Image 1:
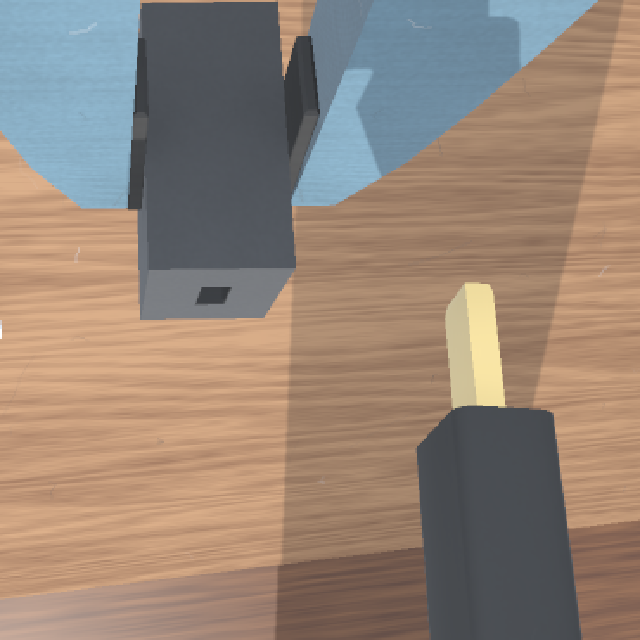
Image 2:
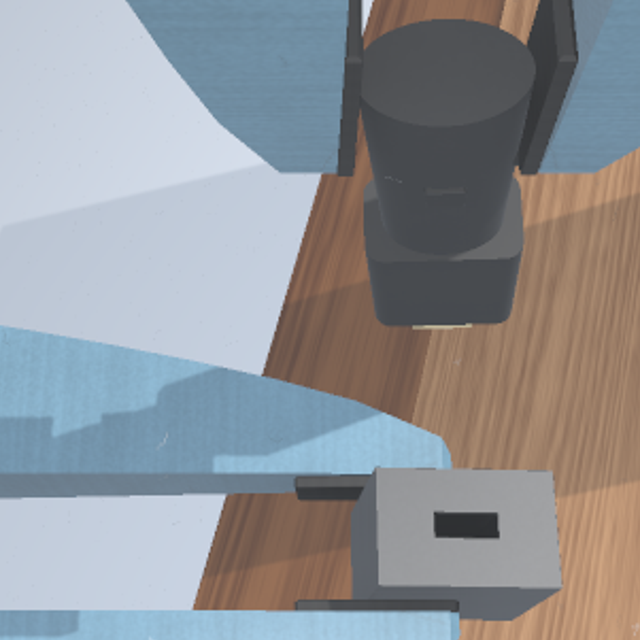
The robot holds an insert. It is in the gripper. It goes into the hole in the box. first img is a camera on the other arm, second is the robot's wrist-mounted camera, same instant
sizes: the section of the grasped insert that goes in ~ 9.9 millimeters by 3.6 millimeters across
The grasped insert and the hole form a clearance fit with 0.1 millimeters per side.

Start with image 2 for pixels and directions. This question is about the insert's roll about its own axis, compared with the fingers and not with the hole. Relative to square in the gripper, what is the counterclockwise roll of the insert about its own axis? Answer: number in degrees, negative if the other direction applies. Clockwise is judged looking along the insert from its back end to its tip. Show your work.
Across its tip, its midline runs from (416, 320) to (466, 318)
Square in the fingers, that would run from (416, 320) to (466, 318)
So it's rolled about 0°
Answer: 0

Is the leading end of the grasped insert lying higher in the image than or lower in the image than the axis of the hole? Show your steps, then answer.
Tip at (441, 319), hole at (466, 525)
Gap along the axis ≈ 1.0 mm
Pushed straight in, it lands at (440, 321)
Its miss has a component of 203.9 px up in the image
Scale that way ≈ 5.94 px/mm
Offset = 203.9 / 5.94 = 34.3 mm
Answer: Higher

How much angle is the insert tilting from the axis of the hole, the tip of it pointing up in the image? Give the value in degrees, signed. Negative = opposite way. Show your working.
Tip at (441, 319)
50 mm back along its center line: (442, 223)
If it were straight, that would be at (502, 199)
The difference has a component of 22.6 px down in the image
At about 6.7 px/mm, that's 22.6 / 6.7 = 3.4 mm
Its back end leans asin(3.4 / 50) = 4° that way, so its tip points up in the image
Answer: 4

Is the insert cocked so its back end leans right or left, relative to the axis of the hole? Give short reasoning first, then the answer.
Tip at (441, 319)
50 mm back along its center line: (442, 223)
If it were straight, that would be at (502, 199)
The difference has a component of 60.0 px left
At about 7.24 px/mm, that's 60.0 / 7.24 = 8.3 mm
Its back end leans asin(8.3 / 50) = 10° that way, so its tip points right
Answer: Left
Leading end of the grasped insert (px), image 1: (467, 295)
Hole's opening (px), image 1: (212, 296)
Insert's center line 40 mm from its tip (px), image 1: (497, 601)
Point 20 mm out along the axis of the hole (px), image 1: (219, 442)
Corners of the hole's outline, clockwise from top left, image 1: (202, 287), (230, 287), (222, 304), (196, 304)
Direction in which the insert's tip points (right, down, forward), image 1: [0.06, -0.89, 0.45]
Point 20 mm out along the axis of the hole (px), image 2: (491, 498)
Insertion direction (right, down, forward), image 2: [-0.05, 0.43, 0.90]
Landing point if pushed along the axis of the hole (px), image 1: (466, 288)

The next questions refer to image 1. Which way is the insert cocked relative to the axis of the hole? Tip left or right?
Right

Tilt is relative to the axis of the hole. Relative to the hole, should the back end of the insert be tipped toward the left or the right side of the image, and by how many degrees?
Toward the right side, 2 degrees

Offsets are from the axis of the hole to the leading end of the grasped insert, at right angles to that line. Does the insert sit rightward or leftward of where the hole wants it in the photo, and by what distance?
Rightward, 34.0 mm

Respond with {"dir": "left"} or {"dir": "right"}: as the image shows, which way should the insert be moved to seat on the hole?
{"dir": "left"}

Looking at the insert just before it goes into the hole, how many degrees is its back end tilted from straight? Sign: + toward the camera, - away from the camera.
+10°
